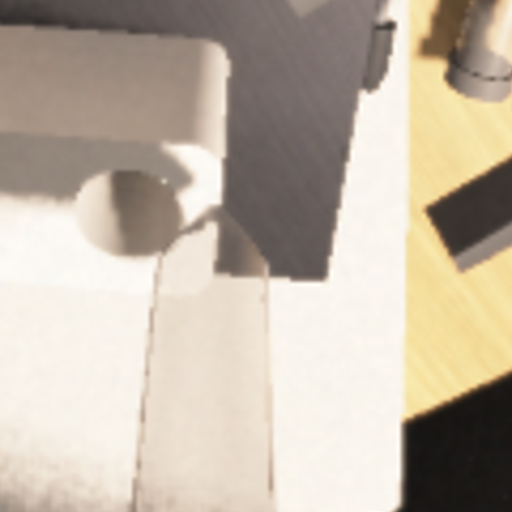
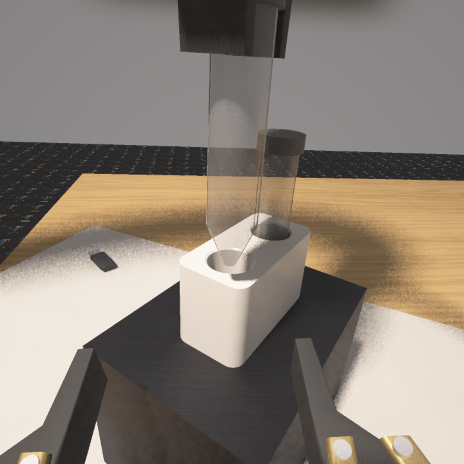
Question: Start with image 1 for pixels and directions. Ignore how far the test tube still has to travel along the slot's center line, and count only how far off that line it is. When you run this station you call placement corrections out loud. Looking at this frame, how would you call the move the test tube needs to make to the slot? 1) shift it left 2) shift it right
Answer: 1

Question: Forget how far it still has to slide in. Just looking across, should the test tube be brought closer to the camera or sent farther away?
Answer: farther away

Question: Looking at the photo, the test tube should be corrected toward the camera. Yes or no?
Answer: No
